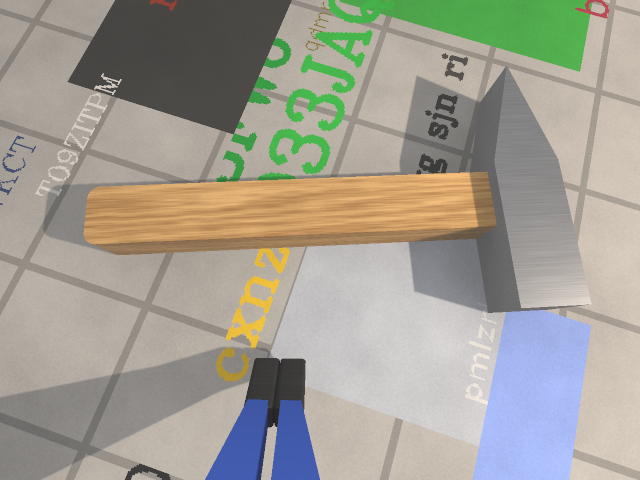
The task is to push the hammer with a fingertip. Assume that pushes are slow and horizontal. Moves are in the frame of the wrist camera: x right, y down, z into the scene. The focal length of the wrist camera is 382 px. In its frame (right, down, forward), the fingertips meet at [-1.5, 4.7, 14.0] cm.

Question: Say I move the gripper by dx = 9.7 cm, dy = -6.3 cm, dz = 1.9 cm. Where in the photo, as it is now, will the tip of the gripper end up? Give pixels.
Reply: [518, 200]

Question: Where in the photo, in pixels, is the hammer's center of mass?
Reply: [495, 211]

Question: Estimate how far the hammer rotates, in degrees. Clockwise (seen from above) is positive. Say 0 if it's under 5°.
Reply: 0

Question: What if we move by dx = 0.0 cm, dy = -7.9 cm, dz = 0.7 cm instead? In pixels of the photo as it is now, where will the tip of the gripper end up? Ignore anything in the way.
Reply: [282, 156]
